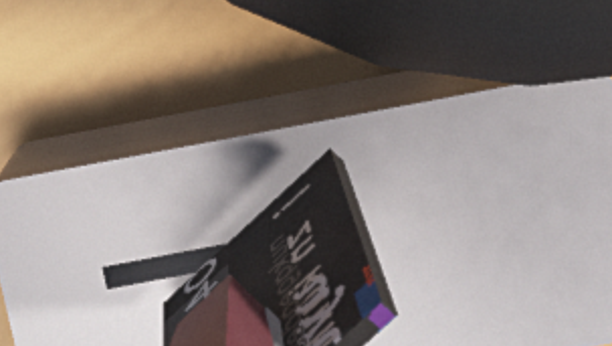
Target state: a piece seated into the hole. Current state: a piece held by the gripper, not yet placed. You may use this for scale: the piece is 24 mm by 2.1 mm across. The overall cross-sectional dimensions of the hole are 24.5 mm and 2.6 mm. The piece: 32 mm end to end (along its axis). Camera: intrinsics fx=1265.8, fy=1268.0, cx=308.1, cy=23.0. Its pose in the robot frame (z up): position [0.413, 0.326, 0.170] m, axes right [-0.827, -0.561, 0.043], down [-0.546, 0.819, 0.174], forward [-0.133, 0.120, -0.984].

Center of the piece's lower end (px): (252, 231)
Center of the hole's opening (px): (218, 256)
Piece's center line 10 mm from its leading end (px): (259, 277)
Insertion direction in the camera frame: [-0.04, -0.17, 0.98]
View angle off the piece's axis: 25.7 degrees
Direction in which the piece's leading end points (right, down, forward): [-0.11, -0.28, 0.95]
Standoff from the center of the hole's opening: 2.9 mm
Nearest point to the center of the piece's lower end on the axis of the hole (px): (217, 266)
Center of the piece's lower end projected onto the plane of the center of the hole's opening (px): (252, 222)

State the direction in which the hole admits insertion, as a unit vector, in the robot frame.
[0.00, 0.00, -1.00]

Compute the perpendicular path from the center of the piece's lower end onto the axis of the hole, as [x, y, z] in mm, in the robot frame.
[0.9, 5.1, 0.0]

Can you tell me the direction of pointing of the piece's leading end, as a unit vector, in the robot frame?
[0.11, -0.05, -0.99]

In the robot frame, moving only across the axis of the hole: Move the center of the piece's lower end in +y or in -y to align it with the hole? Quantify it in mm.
+y, 5.1 mm

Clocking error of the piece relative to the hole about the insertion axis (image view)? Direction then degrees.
CCW 33.6 deg

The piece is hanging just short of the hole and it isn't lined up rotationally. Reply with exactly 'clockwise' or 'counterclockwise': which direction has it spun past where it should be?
counterclockwise

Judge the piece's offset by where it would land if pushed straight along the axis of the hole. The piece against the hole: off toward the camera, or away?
toward the camera

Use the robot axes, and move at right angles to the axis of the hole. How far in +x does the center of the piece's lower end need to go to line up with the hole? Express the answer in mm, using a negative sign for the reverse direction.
0.9

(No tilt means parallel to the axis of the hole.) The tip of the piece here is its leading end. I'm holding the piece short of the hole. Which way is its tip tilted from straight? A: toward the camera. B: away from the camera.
A

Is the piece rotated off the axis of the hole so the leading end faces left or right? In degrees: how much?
Left, 4.1 degrees

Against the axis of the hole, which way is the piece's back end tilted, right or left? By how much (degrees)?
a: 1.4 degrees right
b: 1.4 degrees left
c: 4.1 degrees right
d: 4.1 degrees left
c
